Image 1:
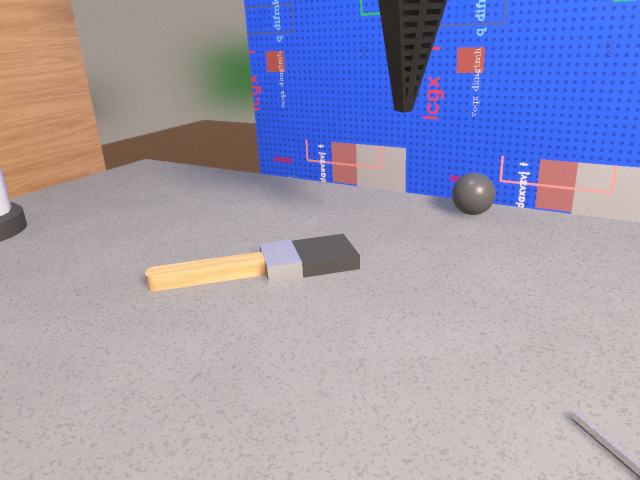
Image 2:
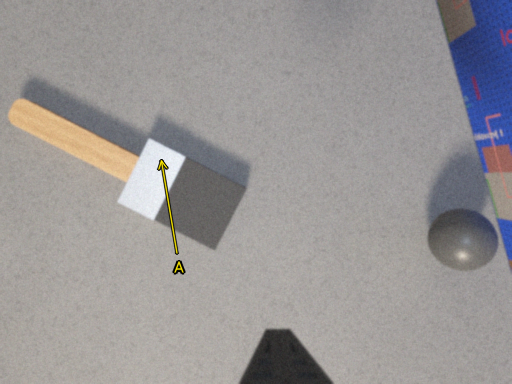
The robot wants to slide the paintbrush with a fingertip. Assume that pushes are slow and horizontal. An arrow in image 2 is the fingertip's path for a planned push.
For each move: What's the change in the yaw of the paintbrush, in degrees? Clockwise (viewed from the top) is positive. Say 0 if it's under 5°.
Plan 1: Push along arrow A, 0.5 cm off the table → -25
